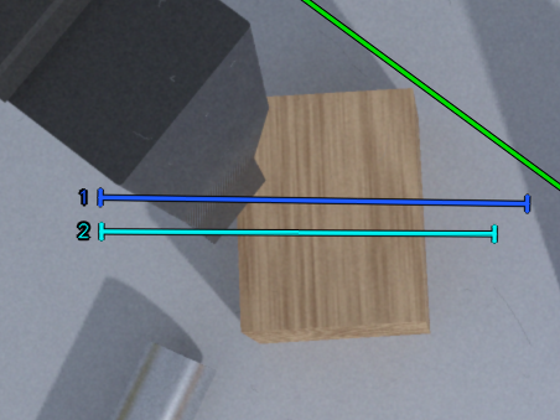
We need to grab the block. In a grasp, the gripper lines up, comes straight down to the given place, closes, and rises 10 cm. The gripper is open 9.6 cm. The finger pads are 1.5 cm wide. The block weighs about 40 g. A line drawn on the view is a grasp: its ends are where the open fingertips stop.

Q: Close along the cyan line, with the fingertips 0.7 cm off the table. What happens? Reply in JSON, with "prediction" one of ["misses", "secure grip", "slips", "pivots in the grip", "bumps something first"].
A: {"prediction": "secure grip"}
